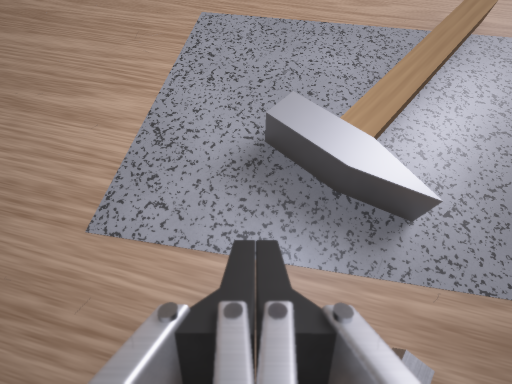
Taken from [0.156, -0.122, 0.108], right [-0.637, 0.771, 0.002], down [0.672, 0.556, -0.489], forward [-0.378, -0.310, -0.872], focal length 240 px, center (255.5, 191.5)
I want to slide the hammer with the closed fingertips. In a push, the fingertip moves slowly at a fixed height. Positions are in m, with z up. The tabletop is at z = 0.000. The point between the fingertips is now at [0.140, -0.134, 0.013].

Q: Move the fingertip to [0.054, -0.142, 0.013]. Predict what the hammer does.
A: It slides along with almost no turn.
